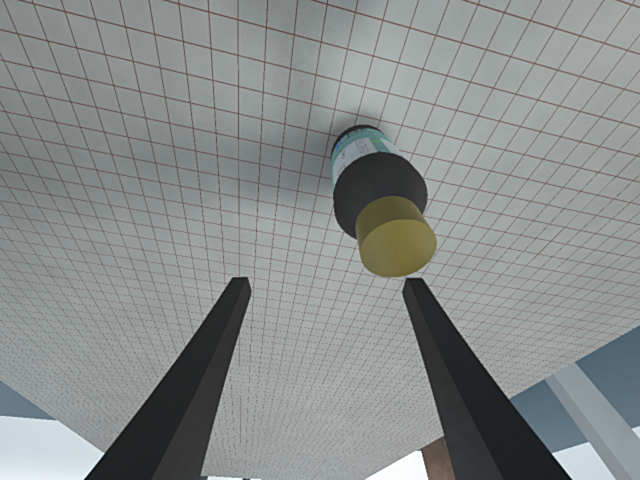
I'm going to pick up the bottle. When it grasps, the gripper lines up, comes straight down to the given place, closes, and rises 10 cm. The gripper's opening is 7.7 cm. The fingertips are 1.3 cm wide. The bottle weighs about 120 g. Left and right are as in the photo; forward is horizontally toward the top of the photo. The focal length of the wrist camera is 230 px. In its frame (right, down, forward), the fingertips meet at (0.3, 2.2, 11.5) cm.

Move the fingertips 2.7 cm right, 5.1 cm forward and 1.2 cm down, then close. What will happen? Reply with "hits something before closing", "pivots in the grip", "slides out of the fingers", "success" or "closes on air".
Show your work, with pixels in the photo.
Open fingertips: (301, 178) and (491, 176)
Their height above the table: 9.5 cm
Way in: clear.
The fingers overlap it by 2.4 cm from their tips.
They meet a corner or a slope.
That's too steep for friction to hold.
Answer: slides out of the fingers

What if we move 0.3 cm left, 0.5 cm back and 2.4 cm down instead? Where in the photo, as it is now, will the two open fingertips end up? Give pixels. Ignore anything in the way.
(257, 259) and (385, 259)

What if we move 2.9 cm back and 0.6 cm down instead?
(261, 309) and (390, 310)
